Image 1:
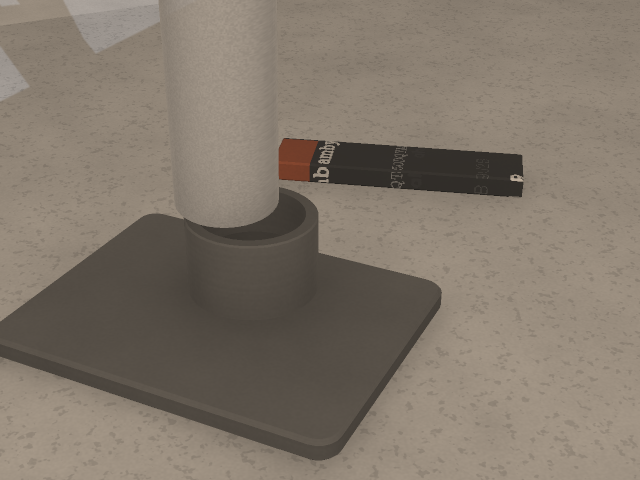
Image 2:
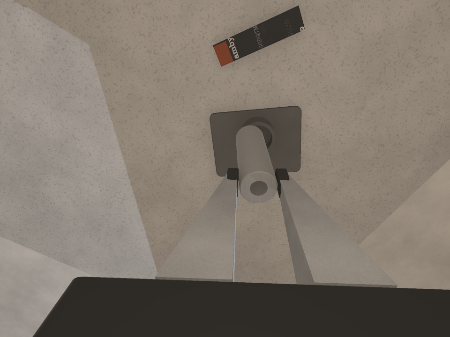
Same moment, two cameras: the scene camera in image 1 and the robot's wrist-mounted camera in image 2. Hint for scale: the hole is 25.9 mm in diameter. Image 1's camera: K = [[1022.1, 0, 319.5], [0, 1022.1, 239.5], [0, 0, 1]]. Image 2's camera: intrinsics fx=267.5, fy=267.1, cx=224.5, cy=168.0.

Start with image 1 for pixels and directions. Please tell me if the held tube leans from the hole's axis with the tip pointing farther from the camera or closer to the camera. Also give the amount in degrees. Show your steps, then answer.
If it were straight, the held tube would be seen about 63° from end-on
It's seen about 58° from end-on
Its tail end leans 63 - 58 = 5° closer to the camera, so its tip points farther from the camera
So: Farther, 5 deg
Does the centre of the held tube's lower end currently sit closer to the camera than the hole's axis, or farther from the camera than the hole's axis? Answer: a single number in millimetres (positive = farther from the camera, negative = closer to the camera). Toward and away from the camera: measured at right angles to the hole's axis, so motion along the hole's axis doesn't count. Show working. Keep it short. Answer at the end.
Image 1: tip at (226, 198), hole at (251, 213)
Image 2: tip at (249, 138), hole at (258, 139)
Let g be the gap along the axis, d the offset away from image 1's camera, and s the offset to the right in image 1
s ≈ -5.7 mm
In image 1 it looks 3.7 mm out along the axis: 0.88 g + 0.47 d + 0.01 s = 3.7
In image 2 it looks -2.1 mm out along the axis: 0.33 g - 0.86 d - 0.39 s = -2.1
Solving: g = 1.3 mm, d = 5.5 mm
So: +5.5
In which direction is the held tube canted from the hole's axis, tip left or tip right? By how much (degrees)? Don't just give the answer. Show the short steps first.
Tip at (226, 198)
30 mm back along its center line: (221, 85)
If it were straight, that would be at (222, 80)
The difference has a component of 0.5 px left
At about 4.48 px/mm, that's 0.5 / 4.48 = 0.1 mm
Its tail end leans asin(0.1 / 30) = 0° that way
So: 0 deg
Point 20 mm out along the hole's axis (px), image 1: (249, 135)
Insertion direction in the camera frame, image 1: [-0.01, 0.87, 0.49]
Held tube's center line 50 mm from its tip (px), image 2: (254, 165)
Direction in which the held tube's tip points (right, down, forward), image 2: [0.01, -0.50, 0.87]
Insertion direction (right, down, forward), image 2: [0.06, -0.43, 0.90]
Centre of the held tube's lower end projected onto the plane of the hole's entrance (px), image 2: (249, 137)
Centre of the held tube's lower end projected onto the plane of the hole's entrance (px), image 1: (226, 203)
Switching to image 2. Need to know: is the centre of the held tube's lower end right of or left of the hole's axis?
Left
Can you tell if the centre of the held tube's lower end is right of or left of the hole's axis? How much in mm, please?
Left, 7.6 mm
